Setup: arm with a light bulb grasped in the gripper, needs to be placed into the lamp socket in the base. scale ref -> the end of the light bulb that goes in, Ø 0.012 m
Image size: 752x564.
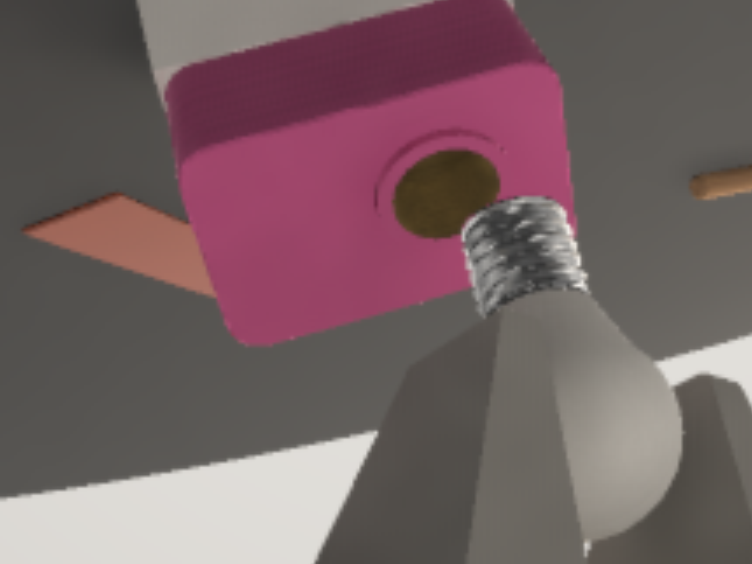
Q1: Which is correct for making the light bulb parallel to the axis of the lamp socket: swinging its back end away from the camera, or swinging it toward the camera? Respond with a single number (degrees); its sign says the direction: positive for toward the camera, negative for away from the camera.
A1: 18
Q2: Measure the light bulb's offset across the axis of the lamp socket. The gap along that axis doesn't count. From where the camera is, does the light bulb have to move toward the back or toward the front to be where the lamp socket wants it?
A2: back
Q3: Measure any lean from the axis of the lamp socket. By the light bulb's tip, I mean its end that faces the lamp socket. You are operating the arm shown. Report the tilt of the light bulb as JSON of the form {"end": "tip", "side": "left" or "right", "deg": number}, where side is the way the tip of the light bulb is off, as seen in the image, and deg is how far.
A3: {"end": "tip", "side": "right", "deg": 10}
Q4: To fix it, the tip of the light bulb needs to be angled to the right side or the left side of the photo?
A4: It needs to be angled to the left side.
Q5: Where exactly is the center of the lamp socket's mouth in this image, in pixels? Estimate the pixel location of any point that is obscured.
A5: (446, 195)
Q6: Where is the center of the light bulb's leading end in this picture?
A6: (512, 221)
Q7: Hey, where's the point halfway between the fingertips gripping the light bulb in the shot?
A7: (577, 371)
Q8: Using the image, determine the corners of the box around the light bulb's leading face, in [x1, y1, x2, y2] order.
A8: [460, 192, 562, 249]
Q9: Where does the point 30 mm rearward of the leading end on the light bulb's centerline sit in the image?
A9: (583, 475)
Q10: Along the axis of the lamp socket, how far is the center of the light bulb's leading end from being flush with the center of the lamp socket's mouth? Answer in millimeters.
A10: 13.9 mm
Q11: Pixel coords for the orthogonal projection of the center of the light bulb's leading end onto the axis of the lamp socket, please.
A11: (481, 267)
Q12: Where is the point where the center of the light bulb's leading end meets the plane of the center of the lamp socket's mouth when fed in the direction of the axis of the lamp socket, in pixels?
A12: (474, 151)
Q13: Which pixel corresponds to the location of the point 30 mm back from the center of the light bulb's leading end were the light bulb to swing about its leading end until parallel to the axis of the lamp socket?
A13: (616, 413)
